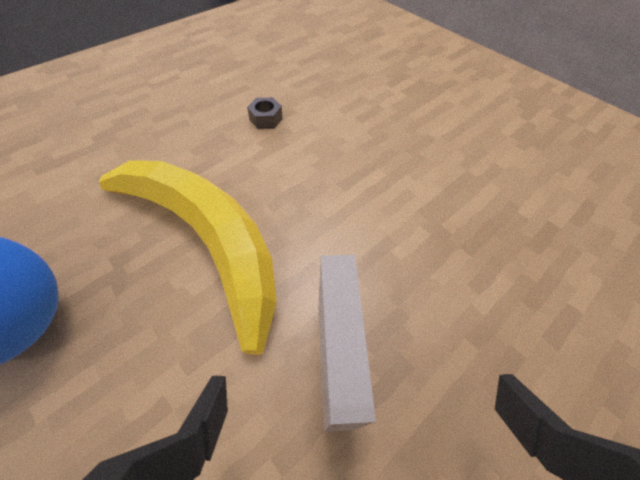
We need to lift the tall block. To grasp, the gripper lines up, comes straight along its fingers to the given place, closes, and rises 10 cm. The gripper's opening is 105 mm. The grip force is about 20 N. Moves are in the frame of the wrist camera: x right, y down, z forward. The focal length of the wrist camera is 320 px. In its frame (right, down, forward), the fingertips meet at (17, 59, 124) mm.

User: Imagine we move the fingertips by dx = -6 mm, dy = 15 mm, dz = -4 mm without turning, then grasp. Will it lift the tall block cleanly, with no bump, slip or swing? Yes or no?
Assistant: Yes

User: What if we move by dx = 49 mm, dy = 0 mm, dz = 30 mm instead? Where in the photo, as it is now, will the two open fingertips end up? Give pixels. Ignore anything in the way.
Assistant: (348, 363) and (564, 362)
